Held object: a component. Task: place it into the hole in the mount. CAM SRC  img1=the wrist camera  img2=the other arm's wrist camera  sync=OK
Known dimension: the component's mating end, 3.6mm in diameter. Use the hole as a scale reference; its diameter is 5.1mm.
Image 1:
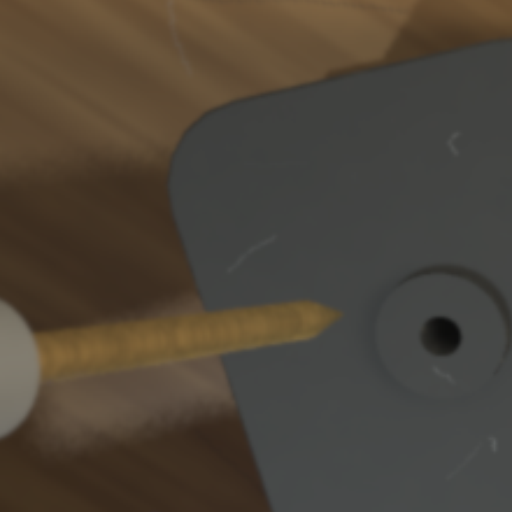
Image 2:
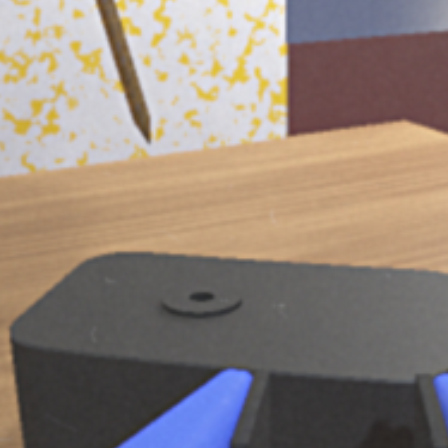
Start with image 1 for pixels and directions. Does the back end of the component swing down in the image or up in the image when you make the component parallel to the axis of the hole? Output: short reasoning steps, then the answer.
Tip at (340, 314)
30 mm back along its center line: (101, 349)
If it were straight, that would be at (194, 408)
The difference has a component of 56.7 px up in the image
At about 12.86 px/mm, that's 56.7 / 12.86 = 4.4 mm
Its back end leans asin(4.4 / 30) = 8° that way, so its tip points down in the image
=> down
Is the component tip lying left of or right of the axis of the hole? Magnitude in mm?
0.5 mm left
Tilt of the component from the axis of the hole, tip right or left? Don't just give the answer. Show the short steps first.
Tip at (340, 314)
30 mm back along its center line: (101, 349)
If it were straight, that would be at (194, 408)
The difference has a component of 95.2 px left
At about 13.54 px/mm, that's 95.2 / 13.54 = 7.0 mm
Its back end leans asin(7.0 / 30) = 13° that way, so its tip points right
=> right
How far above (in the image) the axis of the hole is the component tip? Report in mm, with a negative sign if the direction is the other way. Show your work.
Tip at (340, 314), hole at (440, 336)
Gap along the axis ≈ 30.3 mm
Pushed straight in, it lands at (431, 255)
Its miss has a component of 81.2 px up in the image
Scale that way ≈ 7.93 px/mm
Offset = 81.2 / 7.93 = 10.2 mm
=> 10.2
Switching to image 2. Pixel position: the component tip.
(149, 144)
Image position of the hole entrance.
(201, 296)
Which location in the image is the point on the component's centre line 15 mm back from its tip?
(127, 73)
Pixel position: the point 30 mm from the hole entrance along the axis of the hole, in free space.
(196, 150)
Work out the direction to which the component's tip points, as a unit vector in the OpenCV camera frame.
[0.22, 0.90, 0.37]
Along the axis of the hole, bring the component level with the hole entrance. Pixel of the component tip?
(156, 289)
